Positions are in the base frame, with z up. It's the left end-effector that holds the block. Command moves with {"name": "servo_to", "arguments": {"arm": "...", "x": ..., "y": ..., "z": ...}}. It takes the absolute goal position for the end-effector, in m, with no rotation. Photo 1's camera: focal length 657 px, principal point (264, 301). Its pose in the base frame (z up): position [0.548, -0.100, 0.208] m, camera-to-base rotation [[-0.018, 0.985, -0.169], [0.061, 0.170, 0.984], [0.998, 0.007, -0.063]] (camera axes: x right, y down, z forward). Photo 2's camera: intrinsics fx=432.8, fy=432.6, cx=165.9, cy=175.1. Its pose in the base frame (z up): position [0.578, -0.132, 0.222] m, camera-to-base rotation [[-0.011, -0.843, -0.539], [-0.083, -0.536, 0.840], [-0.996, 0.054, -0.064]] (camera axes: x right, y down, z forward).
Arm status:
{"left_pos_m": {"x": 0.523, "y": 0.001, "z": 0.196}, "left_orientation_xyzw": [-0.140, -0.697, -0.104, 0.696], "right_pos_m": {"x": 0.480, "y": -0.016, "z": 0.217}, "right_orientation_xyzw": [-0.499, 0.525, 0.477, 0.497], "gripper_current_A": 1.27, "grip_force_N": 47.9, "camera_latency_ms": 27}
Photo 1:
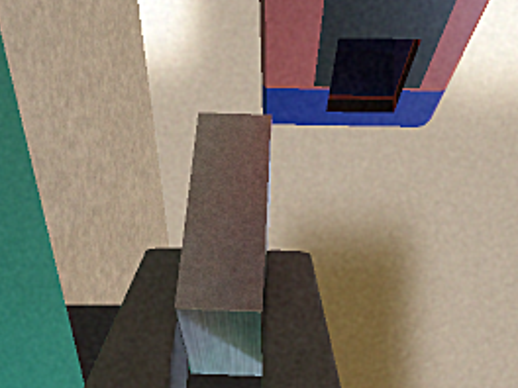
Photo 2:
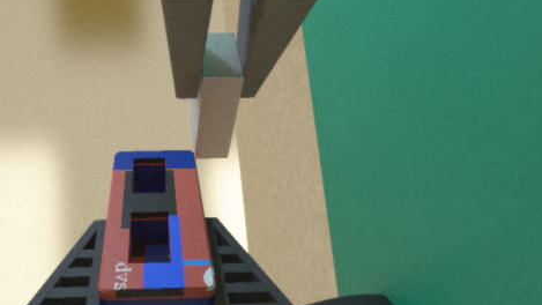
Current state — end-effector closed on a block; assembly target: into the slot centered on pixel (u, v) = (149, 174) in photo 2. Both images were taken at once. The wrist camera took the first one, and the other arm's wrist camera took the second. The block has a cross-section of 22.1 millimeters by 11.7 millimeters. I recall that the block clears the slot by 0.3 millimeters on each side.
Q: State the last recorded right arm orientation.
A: [-0.499, 0.525, 0.477, 0.497]
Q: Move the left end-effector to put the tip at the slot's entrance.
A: {"name": "servo_to", "arguments": {"arm": "left", "x": 0.512, "y": -0.005, "z": 0.218}}
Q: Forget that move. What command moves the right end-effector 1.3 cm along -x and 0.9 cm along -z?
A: {"name": "servo_to", "arguments": {"arm": "right", "x": 0.467, "y": -0.016, "z": 0.208}}
